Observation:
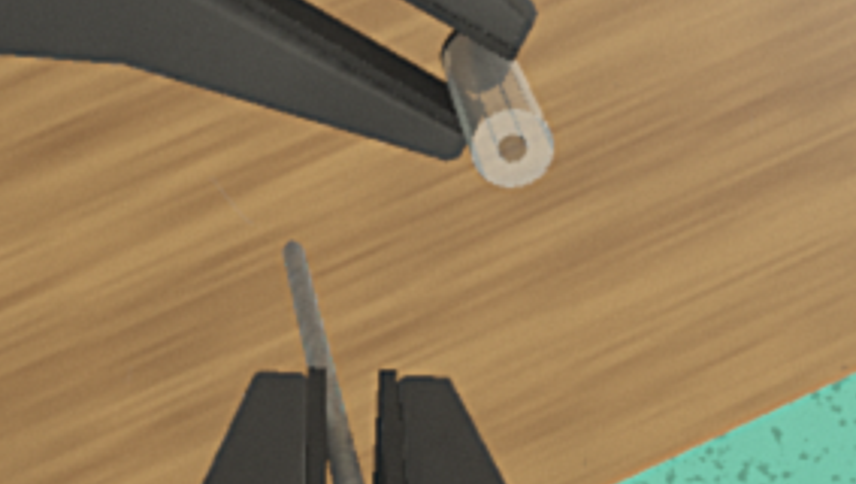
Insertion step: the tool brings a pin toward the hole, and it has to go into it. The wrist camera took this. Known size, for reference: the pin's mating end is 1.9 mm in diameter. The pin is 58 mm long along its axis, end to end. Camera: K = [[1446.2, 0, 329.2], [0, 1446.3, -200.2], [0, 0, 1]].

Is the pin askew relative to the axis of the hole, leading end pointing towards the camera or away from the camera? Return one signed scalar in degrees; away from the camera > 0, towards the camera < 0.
7.4

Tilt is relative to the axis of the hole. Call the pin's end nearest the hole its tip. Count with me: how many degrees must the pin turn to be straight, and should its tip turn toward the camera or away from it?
7.4 degrees, toward the camera.

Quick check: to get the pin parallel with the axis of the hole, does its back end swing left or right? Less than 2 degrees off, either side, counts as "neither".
Left

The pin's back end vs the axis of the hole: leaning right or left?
Right

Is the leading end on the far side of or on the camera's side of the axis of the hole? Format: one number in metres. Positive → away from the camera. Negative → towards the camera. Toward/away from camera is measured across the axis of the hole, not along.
0.0036

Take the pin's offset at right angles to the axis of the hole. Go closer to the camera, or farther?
Closer.
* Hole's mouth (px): x=512, y=148
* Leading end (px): x=290, y=241
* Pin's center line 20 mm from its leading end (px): x=312, y=333
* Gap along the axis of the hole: 0.0014 m
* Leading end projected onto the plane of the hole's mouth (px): x=290, y=233
